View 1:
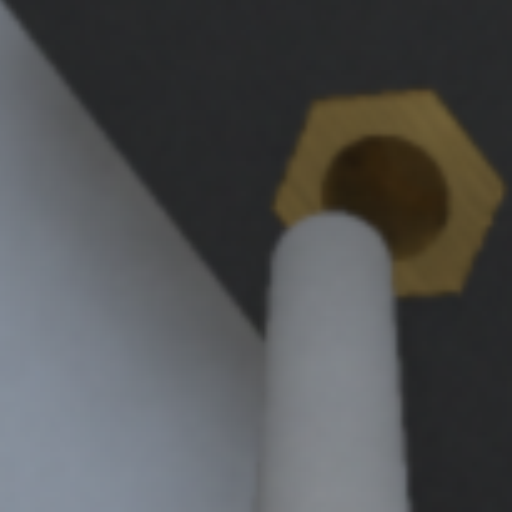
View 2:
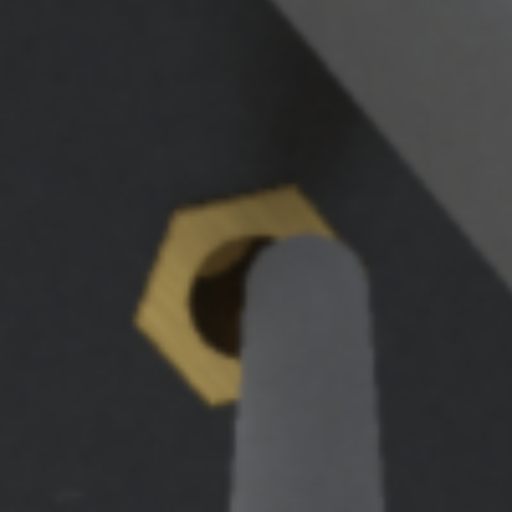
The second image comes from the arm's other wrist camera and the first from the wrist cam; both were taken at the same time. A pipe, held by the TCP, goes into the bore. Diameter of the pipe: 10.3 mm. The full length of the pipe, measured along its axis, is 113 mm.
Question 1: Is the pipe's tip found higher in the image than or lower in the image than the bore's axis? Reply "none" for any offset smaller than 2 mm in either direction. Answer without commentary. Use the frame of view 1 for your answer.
Lower
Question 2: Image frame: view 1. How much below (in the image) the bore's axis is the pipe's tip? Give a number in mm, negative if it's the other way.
3.7
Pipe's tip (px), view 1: [331, 270]
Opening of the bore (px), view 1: [385, 199]
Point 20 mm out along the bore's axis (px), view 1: [332, 261]
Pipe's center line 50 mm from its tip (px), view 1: [331, 489]
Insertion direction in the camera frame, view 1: [0.23, -0.31, 0.92]
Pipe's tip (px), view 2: [307, 292]
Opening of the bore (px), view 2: [252, 298]
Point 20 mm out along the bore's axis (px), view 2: [305, 373]
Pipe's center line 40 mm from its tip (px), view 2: [307, 464]
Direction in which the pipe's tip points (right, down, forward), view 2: [0.00, -0.33, 0.95]
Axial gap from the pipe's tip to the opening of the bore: 10.5 mm
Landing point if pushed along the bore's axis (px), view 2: [279, 255]
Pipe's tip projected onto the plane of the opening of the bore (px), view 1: [358, 237]
